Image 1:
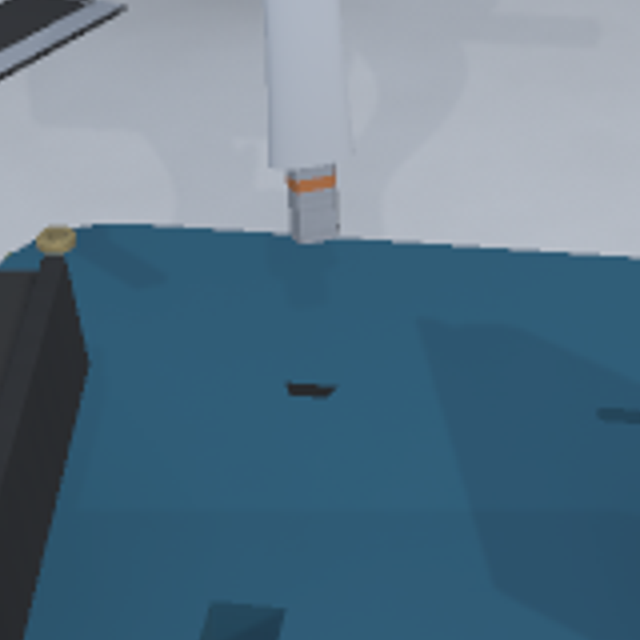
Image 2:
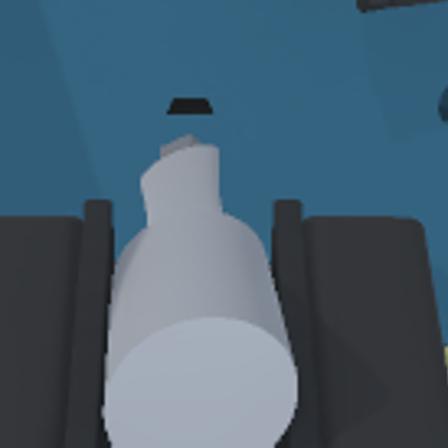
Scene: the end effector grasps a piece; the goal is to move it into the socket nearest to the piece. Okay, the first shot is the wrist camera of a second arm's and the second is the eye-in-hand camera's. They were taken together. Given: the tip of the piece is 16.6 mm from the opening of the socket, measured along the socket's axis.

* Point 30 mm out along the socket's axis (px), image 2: [191, 185]
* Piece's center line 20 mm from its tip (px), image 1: [302, 21]
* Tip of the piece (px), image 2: [177, 146]
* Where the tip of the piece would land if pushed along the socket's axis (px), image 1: [322, 391]
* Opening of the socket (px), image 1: [309, 390]
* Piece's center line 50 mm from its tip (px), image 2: [196, 350]
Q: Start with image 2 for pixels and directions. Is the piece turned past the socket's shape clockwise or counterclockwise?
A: counterclockwise
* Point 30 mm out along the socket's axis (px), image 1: [297, 96]
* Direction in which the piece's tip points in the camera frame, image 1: [0.03, 0.87, 0.49]
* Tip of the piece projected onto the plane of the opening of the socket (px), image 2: [178, 107]
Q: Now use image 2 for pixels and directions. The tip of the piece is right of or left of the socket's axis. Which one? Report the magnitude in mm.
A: Left, 1.2 mm
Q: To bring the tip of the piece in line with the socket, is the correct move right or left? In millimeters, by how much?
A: Right, 1.2 mm
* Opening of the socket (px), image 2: [190, 106]
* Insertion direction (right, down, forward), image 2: [-0.01, -0.20, 0.98]
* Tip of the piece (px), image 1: [317, 238]
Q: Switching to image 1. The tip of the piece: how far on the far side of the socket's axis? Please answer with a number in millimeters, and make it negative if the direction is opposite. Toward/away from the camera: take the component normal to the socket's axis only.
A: -0.2
